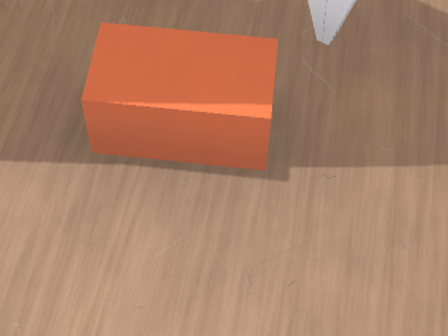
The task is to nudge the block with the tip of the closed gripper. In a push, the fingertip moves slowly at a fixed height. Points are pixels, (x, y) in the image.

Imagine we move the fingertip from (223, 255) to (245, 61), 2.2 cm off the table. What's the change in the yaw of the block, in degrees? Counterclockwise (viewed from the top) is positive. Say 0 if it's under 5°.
52
